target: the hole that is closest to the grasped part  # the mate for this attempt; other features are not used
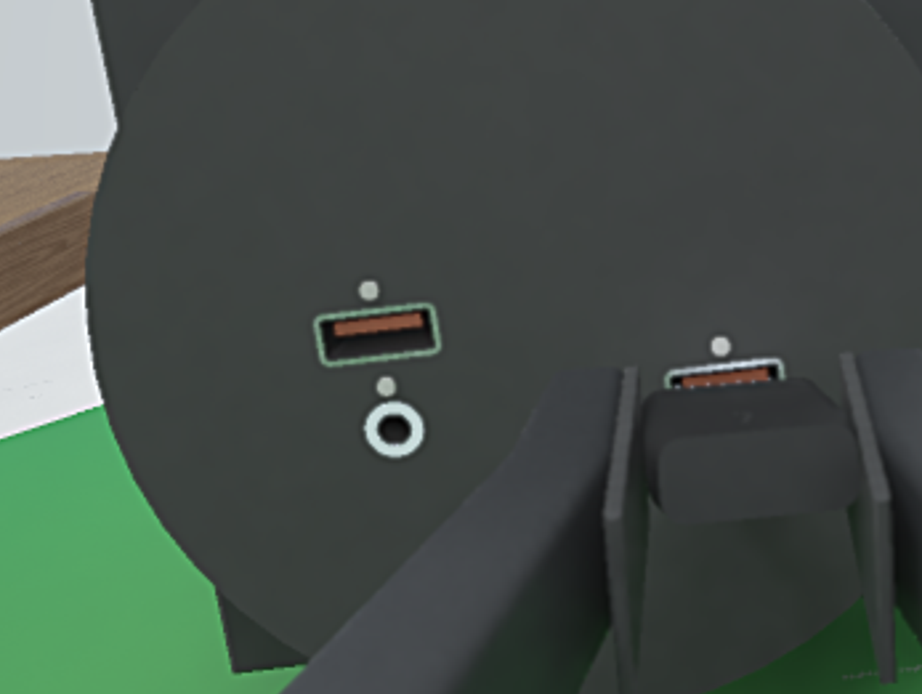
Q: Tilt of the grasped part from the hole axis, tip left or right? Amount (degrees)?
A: left, 4.4 degrees

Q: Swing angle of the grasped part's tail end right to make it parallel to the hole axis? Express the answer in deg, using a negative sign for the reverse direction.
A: -4.4

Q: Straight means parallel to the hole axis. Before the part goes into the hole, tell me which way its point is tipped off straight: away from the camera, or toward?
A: Away

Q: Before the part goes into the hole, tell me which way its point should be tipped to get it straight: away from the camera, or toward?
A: Toward

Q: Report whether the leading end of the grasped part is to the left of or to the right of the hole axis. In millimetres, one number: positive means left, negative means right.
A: 0

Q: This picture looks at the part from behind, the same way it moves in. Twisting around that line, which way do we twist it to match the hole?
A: Counterclockwise.

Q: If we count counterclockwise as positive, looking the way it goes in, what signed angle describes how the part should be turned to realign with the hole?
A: 3.5°

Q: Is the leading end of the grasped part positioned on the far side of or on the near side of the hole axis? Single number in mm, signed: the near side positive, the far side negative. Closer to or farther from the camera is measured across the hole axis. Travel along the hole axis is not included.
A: -1
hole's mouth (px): [726, 389]
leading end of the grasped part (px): [722, 403]
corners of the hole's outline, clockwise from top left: [668, 375], [778, 362], [783, 403], [674, 416]
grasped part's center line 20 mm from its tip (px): [739, 434]
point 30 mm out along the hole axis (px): [730, 519]
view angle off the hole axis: 23.4 degrees
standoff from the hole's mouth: 2 mm
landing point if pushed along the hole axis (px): [722, 395]
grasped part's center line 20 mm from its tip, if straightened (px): [725, 487]
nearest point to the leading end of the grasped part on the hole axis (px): [726, 396]
